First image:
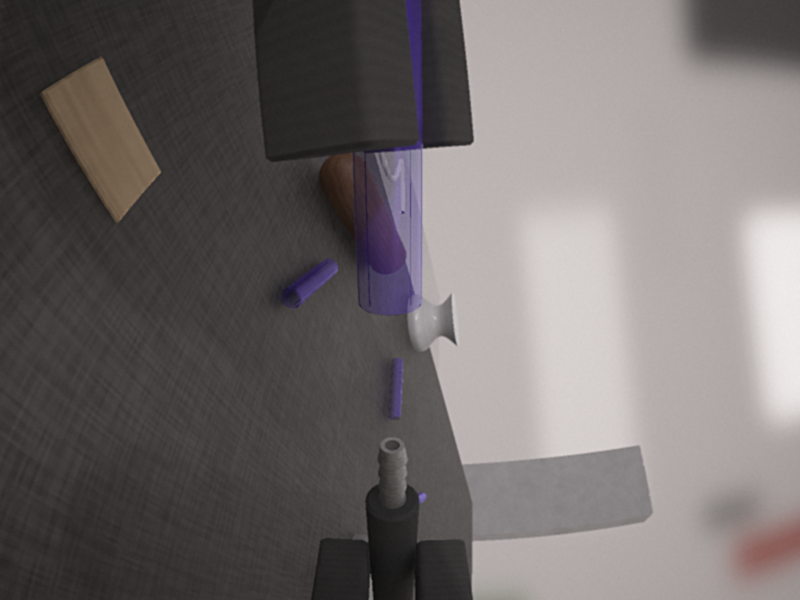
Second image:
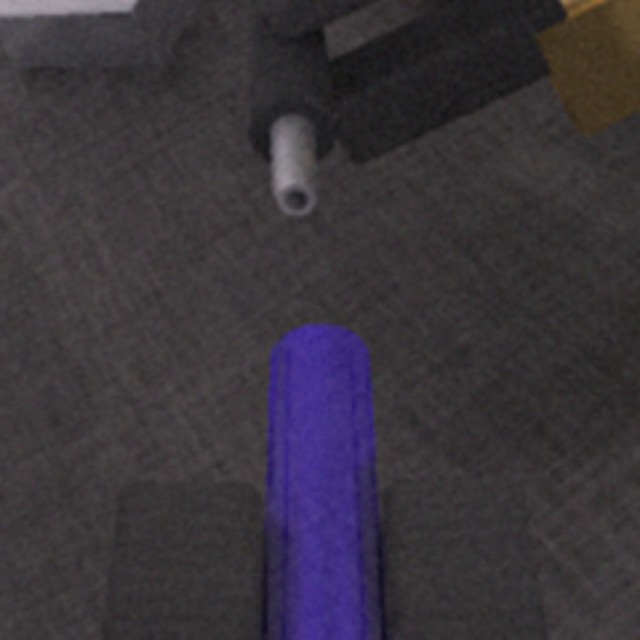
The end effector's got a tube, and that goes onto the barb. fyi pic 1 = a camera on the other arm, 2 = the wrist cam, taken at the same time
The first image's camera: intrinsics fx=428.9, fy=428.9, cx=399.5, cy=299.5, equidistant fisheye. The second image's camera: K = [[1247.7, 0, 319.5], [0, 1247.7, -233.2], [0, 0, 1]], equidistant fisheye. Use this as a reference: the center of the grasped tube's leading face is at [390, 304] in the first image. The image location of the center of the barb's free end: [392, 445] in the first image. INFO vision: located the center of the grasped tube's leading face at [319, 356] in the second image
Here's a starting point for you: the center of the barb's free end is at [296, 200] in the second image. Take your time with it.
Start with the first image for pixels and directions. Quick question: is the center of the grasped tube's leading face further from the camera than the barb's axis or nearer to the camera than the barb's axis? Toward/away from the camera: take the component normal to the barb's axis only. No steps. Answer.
nearer
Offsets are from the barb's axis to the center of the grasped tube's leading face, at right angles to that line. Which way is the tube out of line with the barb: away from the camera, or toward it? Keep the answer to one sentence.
It is out of line toward the camera.
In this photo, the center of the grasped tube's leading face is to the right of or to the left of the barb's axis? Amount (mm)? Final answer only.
0 mm
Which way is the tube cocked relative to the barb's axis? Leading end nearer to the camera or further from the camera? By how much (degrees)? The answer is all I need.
3.1° nearer
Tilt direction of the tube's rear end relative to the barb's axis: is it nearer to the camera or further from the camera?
further
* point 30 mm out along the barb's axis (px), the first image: [392, 250]
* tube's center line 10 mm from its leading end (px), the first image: [388, 220]
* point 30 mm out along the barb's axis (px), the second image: [309, 413]
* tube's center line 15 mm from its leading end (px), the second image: [321, 498]
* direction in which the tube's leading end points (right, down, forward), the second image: [-0.01, -0.26, 0.96]
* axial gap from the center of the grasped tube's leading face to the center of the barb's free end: 24 mm
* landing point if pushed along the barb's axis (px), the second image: [307, 197]
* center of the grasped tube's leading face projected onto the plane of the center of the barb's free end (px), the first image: [390, 449]
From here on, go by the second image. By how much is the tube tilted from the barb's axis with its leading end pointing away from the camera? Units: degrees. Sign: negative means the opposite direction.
-2.4
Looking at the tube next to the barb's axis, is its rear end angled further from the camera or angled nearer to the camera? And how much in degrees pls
2.4° further
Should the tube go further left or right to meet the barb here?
left
